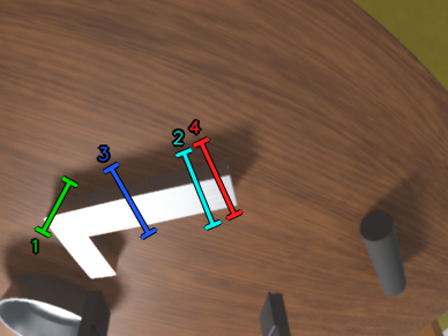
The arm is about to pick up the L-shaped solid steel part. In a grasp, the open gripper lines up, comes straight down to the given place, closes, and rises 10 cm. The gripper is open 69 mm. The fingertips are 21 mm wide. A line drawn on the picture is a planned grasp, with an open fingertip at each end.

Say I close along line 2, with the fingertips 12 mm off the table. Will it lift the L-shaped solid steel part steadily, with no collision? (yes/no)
no
